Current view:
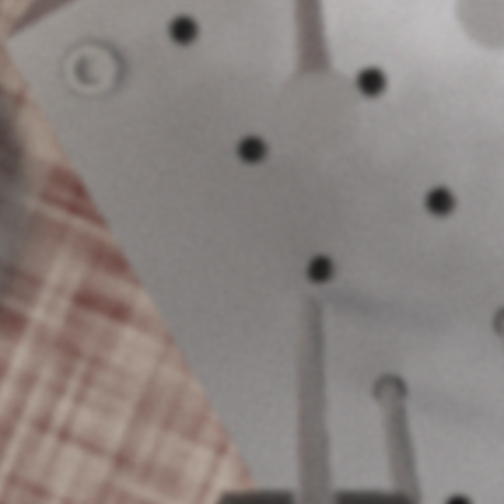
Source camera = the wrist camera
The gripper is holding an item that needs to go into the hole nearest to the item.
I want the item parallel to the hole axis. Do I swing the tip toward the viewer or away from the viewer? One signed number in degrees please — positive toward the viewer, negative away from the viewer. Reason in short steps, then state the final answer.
If it were straight, the item would be seen about 19° from end-on
It's seen about 19° from end-on
Its back end leans 19 - 19 = 0°
Final answer: 0
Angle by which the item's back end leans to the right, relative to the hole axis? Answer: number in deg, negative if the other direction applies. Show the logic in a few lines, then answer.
Tip at (308, 295)
30 mm back along its center line: (313, 450)
If it were straight, that would be at (318, 450)
The difference has a component of 4.8 px to the left
At about 14.86 px/mm, that's 4.8 / 14.86 = 0.3 mm
Its back end leans asin(0.3 / 30) = 1° that way, so its tip points to the right
Final answer: -1
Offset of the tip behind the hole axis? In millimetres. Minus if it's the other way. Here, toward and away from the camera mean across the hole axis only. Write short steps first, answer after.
Tip at (308, 295), hole at (320, 270)
Gap along the axis ≈ 1.3 mm
Pushed straight in, it lands at (308, 289)
Its miss has a component of 18.0 px away from the viewer
Scale that way ≈ 11.82 px/mm
Offset = 18.0 / 11.82 = 1.5 mm
Final answer: +1.5
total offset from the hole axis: 1.9 mm
